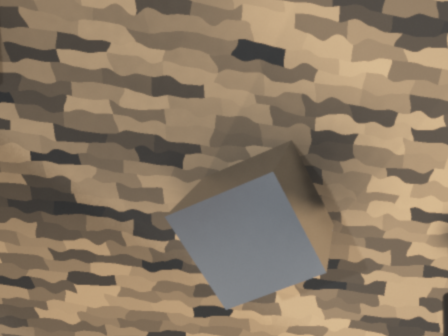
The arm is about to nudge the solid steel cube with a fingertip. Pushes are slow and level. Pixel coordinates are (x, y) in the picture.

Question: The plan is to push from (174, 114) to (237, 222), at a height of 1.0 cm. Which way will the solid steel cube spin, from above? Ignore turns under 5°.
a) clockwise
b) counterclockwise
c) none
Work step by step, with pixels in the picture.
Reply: In the picture, it goes mostly down.
The center of mass is at (260, 221). Projected to the push's height, it's at (267, 207).
The push's line passes left of the center of mass.
Pushing down, left of the center of mass, turns it counterclockwise.
Answer: b
